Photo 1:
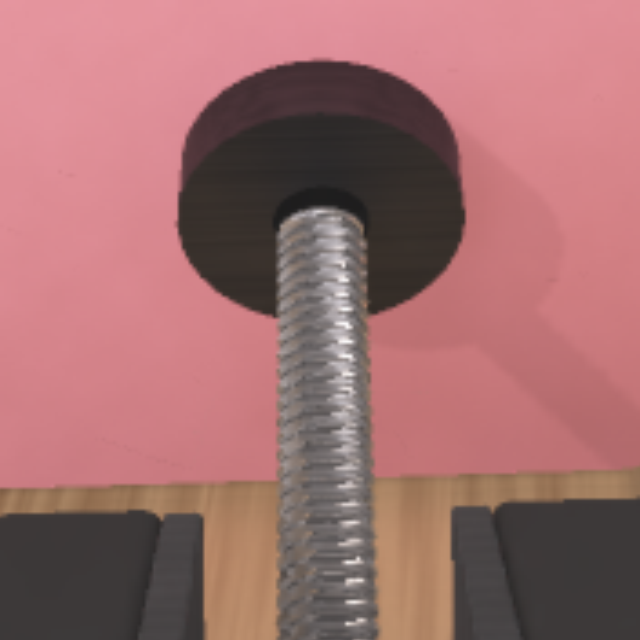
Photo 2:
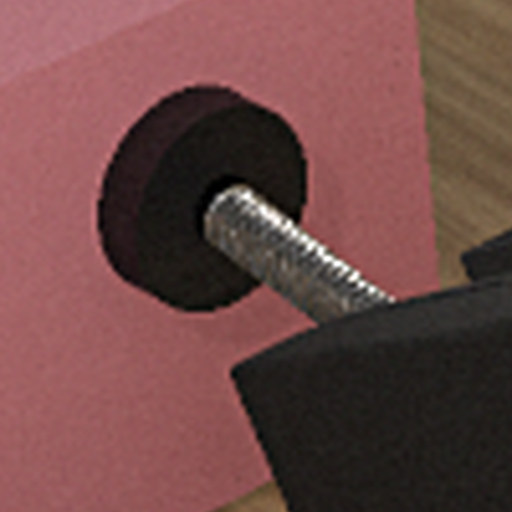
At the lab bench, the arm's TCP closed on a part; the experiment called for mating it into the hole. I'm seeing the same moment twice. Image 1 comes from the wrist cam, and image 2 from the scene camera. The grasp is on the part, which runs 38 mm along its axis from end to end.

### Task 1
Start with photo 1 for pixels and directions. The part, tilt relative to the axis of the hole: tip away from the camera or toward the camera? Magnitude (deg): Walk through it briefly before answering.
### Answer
Tip at [321, 230]
20 mm back along its center line: [326, 520]
If it were straight, that would be at [325, 482]
The difference has a component of 42.8 px away from the camera
At about 11.09 px/mm, that's 42.8 / 11.09 = 3.9 mm
Its rear end leans asin(3.9 / 20) = 11° that way, so its tip points toward the camera
Answer: toward, 11 deg
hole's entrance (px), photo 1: [321, 222]
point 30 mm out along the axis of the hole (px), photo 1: [327, 633]
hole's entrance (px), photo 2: [222, 209]
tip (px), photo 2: [227, 212]
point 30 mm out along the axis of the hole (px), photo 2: [445, 329]
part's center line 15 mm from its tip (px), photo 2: [338, 298]
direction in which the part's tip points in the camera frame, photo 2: [-0.69, -0.54, 0.48]
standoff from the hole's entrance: 0.7 mm
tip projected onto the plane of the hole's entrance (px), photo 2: [222, 209]
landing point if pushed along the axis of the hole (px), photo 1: [321, 222]
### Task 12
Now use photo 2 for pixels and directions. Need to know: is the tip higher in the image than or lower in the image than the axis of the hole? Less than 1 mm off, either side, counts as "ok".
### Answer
ok
